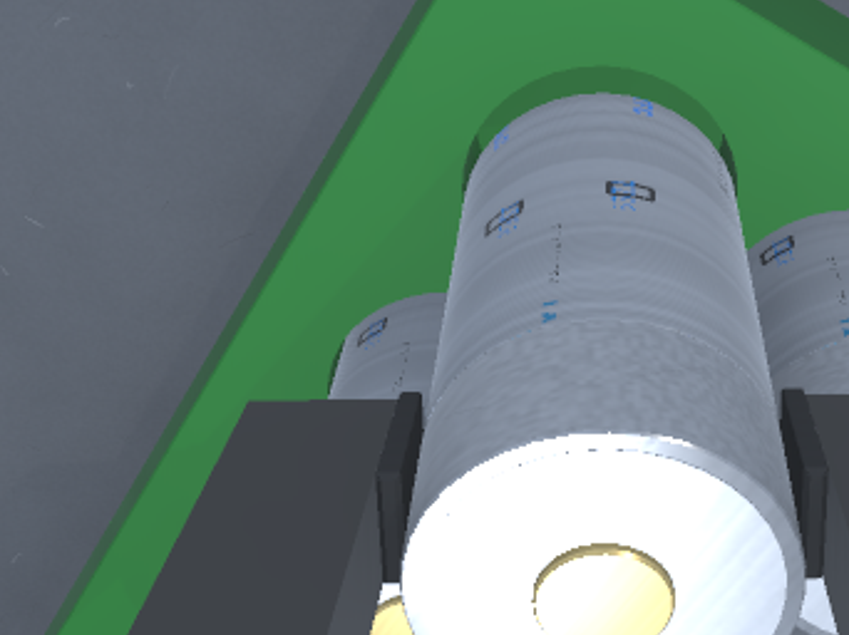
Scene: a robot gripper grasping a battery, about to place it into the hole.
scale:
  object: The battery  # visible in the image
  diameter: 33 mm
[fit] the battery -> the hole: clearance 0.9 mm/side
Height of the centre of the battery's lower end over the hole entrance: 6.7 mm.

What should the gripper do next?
It's lined up and straight, so slide it straight in.
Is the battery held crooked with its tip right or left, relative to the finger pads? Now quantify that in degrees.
0°
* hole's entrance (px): (600, 192)
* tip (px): (600, 215)
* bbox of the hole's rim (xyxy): [463, 66, 737, 305]
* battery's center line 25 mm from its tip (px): (601, 334)
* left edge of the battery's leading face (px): (464, 215)
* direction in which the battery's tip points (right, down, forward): [-0.02, -0.47, 0.88]
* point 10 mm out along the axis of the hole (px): (599, 232)
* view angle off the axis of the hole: 29°
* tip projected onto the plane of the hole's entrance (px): (600, 188)
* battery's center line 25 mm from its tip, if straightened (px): (600, 334)
